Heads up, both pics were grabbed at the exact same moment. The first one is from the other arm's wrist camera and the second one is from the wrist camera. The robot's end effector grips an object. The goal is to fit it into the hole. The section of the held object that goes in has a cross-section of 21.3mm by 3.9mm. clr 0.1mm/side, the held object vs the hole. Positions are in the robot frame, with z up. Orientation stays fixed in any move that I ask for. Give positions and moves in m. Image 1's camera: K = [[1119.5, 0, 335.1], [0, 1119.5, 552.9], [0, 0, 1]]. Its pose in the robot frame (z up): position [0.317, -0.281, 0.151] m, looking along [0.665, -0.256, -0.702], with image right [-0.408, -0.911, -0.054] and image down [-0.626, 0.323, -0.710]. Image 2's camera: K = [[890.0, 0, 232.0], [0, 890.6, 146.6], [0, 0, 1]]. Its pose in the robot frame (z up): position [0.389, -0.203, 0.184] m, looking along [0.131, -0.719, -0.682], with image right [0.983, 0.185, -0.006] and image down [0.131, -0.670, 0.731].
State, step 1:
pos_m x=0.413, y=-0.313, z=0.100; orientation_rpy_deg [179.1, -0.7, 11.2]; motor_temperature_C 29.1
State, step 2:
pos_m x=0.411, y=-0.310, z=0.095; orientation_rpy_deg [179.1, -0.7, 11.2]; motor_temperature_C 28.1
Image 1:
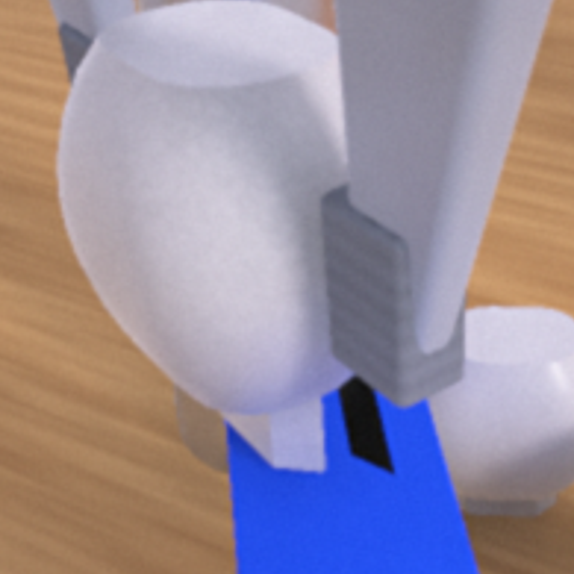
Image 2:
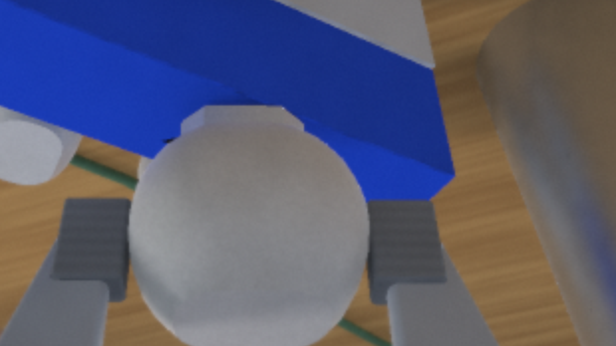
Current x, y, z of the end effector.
x=0.411, y=-0.310, z=0.095
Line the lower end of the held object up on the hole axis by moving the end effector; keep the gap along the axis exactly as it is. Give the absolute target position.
x=0.409, y=-0.321, z=0.095
